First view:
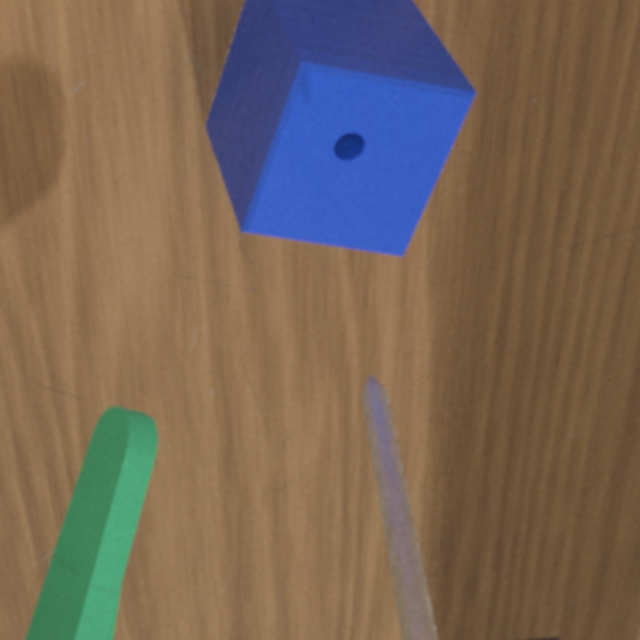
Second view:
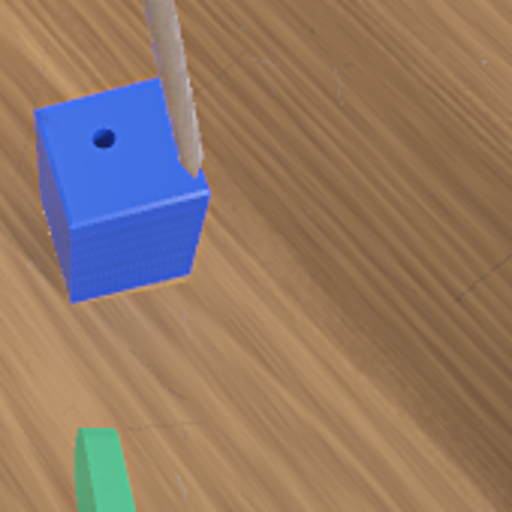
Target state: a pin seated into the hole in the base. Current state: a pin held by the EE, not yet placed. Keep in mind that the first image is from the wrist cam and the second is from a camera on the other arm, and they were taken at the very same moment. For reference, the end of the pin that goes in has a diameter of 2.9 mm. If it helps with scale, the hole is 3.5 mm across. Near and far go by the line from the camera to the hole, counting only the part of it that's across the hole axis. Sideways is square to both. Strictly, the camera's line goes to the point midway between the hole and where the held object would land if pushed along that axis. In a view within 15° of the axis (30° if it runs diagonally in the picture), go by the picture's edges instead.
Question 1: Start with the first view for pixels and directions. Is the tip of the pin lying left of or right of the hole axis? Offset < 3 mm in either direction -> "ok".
Left

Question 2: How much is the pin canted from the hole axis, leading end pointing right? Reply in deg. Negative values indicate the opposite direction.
5

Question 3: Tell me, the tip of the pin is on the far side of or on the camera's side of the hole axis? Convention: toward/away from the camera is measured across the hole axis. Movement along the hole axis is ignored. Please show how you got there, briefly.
The first view: leading end at (370, 376), hole at (349, 146)
The second view: leading end at (195, 176), hole at (104, 138)
Let g be the gap along the axis, d the offset away from the first view's camera, and s the offset to the right in the first view
s ≈ -8.1 mm
In the first view it looks 23.9 mm out along the axis: 0.52 g + 0.85 d + 0.04 s = 23.9
In the second view it looks -4.5 mm out along the axis: 0.55 g - 0.44 d + 0.71 s = -4.5
Solving: g = 16.8 mm, d = 18.2 mm
=> Far side

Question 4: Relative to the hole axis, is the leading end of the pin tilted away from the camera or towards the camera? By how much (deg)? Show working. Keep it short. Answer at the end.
If it were straight, the pin would be seen about 40° from end-on
It's seen about 29° from end-on
Its rear end leans 40 - 29 = 11° towards the camera, so its leading end points away from the camera
=> 11° away
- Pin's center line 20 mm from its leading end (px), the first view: (388, 470)
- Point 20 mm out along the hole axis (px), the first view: (395, 239)
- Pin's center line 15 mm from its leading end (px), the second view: (179, 102)
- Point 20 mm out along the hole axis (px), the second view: (108, 50)
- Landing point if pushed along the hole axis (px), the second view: (180, 239)
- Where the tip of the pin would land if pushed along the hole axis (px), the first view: (336, 294)
